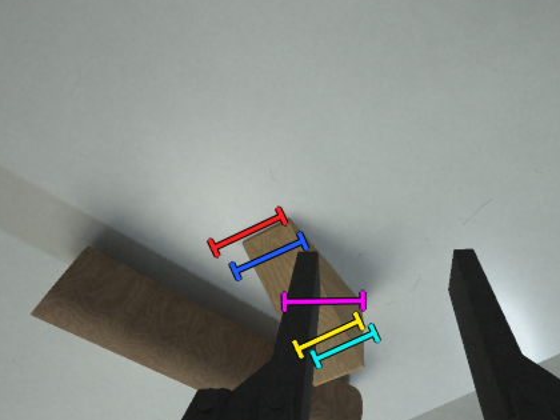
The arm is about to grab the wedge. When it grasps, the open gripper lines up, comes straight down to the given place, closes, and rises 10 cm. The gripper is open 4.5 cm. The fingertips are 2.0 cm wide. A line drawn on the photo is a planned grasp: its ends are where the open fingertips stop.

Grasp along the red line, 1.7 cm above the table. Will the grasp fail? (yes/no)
yes
